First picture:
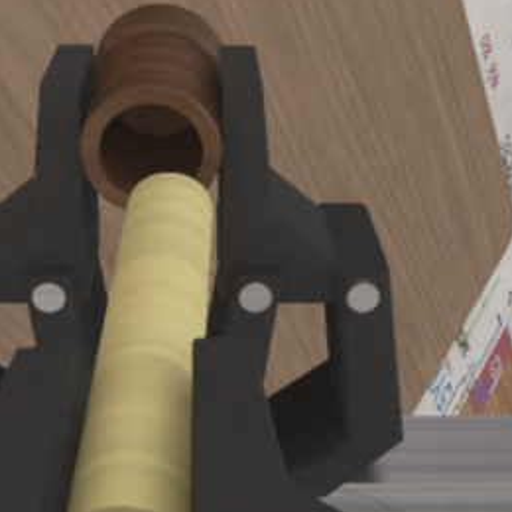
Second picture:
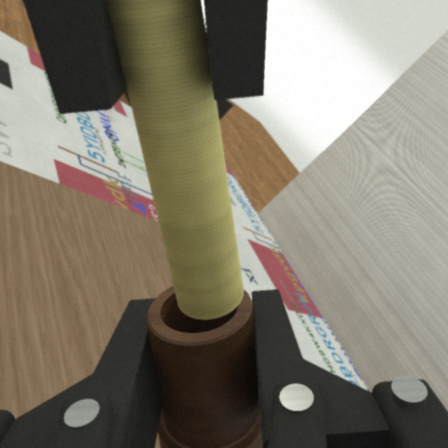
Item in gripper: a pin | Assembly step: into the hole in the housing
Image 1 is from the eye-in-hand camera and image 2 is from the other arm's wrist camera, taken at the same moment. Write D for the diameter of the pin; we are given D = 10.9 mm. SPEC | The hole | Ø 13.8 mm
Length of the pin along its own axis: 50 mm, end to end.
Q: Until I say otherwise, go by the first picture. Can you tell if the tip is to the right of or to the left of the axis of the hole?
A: right

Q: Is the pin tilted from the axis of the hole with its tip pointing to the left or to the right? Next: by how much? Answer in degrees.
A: right, 2 deg

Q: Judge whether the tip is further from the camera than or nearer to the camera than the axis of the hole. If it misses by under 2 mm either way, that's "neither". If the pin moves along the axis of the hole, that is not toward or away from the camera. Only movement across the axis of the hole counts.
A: further

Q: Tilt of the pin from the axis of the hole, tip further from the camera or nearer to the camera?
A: nearer

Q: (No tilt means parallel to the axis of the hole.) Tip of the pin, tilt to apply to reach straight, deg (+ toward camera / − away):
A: -7°
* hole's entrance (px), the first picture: (150, 152)
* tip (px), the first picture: (170, 209)
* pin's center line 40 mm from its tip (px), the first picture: (138, 457)
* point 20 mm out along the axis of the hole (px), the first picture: (142, 224)
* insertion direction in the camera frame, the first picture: [-0.02, -0.33, 0.94]
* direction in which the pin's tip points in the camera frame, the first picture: [0.03, -0.45, 0.89]
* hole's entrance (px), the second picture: (199, 306)
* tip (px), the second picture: (210, 294)
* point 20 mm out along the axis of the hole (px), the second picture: (186, 203)
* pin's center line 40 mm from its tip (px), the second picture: (163, 47)
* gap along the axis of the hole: 6 mm
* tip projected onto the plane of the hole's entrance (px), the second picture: (214, 324)
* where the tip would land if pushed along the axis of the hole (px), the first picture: (171, 188)

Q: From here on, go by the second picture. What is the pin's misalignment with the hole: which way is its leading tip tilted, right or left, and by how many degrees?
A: Right, 3 degrees
